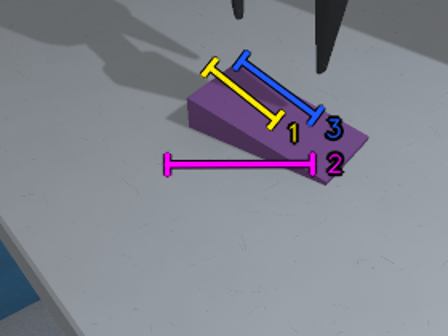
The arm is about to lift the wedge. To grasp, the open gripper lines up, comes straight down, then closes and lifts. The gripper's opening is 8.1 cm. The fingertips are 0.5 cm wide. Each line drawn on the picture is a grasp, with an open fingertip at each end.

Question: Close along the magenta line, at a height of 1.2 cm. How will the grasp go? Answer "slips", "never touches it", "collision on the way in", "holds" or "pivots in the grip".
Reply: never touches it
